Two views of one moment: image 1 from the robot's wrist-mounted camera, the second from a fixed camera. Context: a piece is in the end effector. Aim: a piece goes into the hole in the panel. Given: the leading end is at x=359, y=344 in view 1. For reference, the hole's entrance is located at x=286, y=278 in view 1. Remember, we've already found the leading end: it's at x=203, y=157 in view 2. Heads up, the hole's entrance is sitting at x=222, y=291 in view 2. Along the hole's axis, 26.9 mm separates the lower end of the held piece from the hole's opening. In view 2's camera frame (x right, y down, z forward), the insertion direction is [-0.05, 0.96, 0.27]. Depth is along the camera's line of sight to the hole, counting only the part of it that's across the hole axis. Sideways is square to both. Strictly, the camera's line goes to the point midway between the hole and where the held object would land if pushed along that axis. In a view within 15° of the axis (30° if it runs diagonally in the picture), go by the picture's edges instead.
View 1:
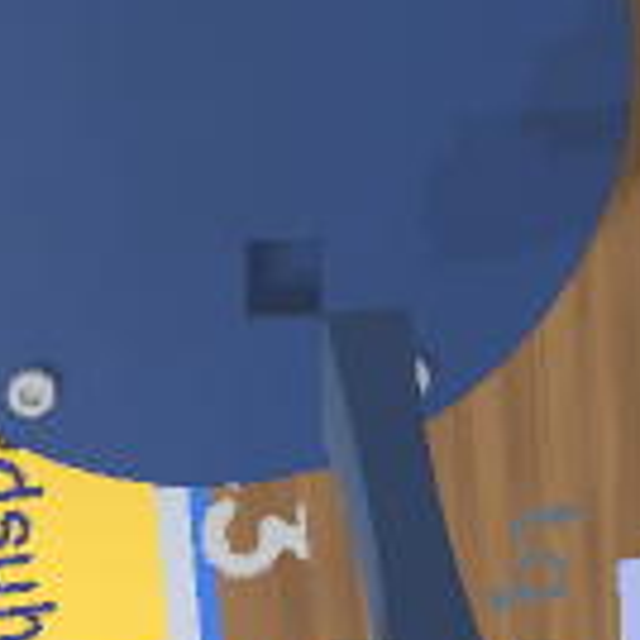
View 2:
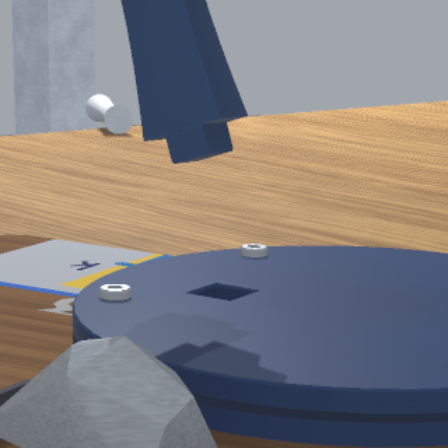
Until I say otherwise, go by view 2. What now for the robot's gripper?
Swing the piece's tail end 15.0 degrees to the right and 12.4 degrees toward the viewer, pivoting on its leading end. Twist it 2.7 degrees clockwise, as seen from its tail end. Shift the piece 4.0 mm to the right and 3.6 mm away from the viewer. Then push it straight in.

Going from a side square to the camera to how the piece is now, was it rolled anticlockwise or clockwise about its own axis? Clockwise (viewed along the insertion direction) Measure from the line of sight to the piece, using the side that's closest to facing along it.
clockwise

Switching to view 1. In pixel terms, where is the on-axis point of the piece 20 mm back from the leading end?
x=382, y=453

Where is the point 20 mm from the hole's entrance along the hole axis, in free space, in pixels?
x=307, y=319

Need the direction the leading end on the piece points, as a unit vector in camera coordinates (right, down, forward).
[-0.16, -0.51, 0.85]

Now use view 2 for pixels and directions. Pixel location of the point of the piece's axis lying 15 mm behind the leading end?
x=183, y=79

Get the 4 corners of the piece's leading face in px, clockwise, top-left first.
x=174, y=164, x=209, y=153, x=232, y=151, x=197, y=161

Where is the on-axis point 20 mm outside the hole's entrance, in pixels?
x=224, y=190

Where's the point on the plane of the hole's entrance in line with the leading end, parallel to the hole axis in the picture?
x=202, y=295

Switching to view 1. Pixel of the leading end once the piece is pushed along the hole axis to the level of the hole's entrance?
x=326, y=286

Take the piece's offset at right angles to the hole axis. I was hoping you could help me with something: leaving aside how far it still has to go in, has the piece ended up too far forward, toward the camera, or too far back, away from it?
back

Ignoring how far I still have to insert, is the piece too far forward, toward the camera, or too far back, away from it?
It's too far back.
